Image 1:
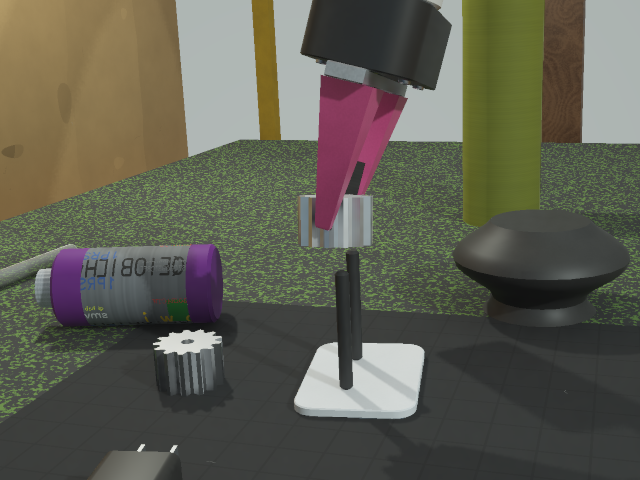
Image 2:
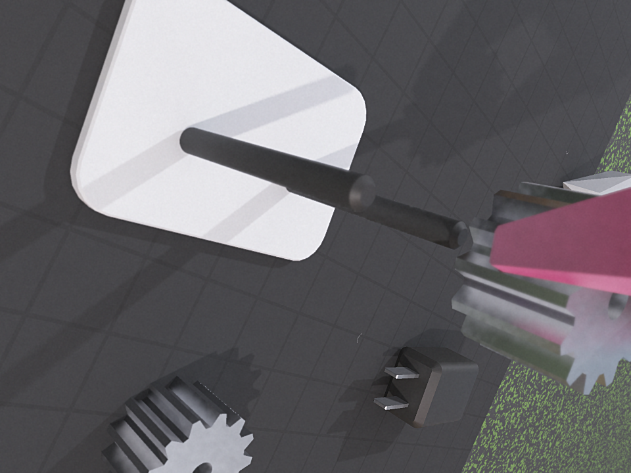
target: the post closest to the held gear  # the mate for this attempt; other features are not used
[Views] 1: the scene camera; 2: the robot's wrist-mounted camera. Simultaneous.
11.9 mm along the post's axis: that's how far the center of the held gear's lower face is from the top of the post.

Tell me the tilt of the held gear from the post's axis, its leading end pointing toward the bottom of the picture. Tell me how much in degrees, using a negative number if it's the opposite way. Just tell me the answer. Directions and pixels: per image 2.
1
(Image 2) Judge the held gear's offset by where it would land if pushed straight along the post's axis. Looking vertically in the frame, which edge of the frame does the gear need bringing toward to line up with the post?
The top edge
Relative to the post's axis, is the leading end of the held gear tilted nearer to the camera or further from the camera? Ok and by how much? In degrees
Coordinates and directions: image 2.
further, 9 deg
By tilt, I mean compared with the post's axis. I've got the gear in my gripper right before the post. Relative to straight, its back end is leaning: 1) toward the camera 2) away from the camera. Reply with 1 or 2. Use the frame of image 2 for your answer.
1
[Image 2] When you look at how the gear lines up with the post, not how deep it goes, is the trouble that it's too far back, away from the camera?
No
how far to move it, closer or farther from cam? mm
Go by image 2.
farther, 1.4 mm
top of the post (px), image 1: (341, 271)
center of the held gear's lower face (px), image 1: (335, 244)
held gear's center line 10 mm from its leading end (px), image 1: (335, 221)
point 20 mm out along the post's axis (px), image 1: (339, 226)
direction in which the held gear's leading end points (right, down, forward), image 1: [0.00, 0.99, 0.10]
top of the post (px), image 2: (462, 237)
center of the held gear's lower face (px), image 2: (508, 265)
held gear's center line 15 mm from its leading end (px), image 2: (583, 289)
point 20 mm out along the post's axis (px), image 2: (556, 267)
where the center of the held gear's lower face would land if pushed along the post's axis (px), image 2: (455, 247)
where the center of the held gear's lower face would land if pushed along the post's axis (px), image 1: (336, 270)
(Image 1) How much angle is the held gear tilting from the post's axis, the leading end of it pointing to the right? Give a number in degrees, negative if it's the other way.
-2
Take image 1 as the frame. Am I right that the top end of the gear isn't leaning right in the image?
No
